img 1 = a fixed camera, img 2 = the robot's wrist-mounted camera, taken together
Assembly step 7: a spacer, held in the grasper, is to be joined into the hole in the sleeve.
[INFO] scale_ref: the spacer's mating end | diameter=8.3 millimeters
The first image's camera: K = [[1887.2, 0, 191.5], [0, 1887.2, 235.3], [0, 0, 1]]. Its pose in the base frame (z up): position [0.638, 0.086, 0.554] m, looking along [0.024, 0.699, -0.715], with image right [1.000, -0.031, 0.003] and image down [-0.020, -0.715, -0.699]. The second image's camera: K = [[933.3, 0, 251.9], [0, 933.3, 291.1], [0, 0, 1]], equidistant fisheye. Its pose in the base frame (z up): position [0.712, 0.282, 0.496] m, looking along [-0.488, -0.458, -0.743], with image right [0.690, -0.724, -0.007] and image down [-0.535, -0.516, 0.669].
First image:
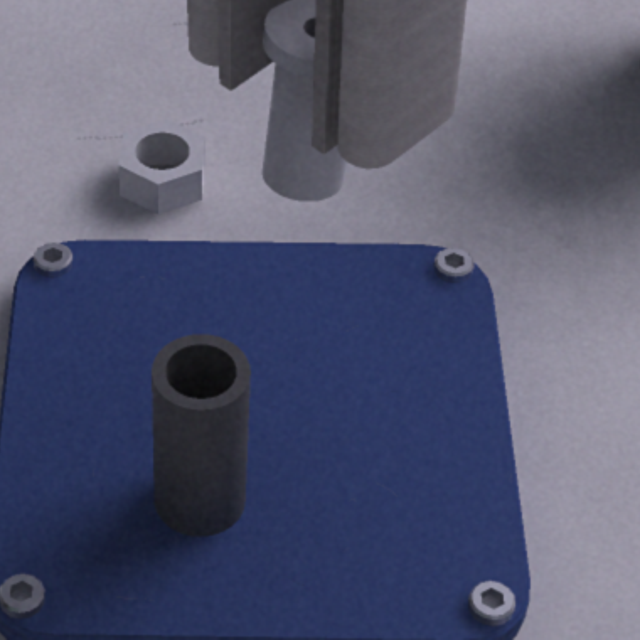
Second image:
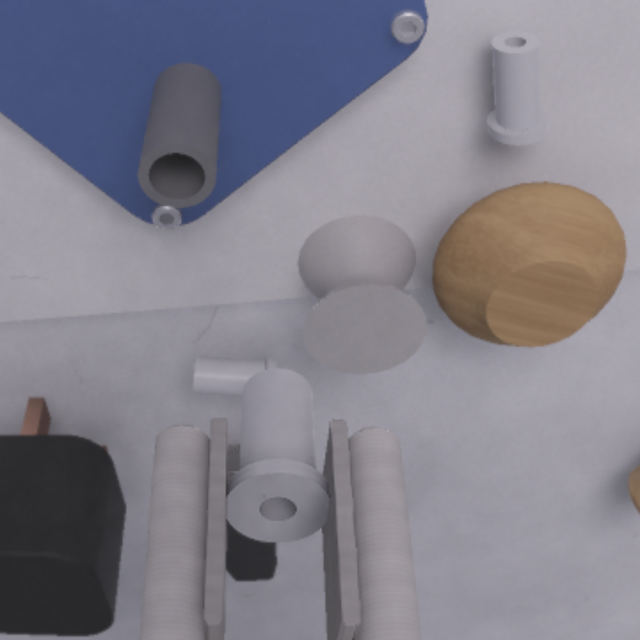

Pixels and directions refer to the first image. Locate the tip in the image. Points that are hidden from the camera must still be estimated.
[302, 175]
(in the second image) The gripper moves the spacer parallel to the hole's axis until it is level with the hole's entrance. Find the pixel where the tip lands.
[273, 181]
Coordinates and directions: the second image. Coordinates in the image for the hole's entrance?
[176, 176]
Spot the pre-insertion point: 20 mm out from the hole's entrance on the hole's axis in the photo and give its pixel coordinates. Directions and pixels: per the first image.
[202, 257]
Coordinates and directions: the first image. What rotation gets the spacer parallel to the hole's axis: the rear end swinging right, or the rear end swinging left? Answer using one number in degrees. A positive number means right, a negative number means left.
-4
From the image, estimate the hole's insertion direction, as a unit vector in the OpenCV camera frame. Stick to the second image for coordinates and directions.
[0.01, -0.67, 0.74]
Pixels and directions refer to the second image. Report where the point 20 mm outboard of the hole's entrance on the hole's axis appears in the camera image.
[166, 260]
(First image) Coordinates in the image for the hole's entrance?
[201, 371]
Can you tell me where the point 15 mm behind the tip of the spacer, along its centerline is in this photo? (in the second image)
[277, 488]
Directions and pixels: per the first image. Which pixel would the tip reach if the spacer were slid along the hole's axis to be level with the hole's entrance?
[286, 443]
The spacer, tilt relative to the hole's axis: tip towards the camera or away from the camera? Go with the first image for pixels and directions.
Towards
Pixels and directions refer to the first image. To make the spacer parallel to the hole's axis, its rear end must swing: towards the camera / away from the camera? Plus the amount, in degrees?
Towards, 5°
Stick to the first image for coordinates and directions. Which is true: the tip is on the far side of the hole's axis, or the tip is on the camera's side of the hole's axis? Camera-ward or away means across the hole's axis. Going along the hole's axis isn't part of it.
Camera's side
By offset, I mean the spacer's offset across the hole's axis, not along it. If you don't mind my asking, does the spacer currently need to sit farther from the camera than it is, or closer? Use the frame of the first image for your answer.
farther
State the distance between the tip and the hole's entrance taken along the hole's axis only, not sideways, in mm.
44 mm
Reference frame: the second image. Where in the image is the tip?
[277, 394]
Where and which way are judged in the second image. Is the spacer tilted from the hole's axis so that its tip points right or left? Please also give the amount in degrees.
Right, 1°
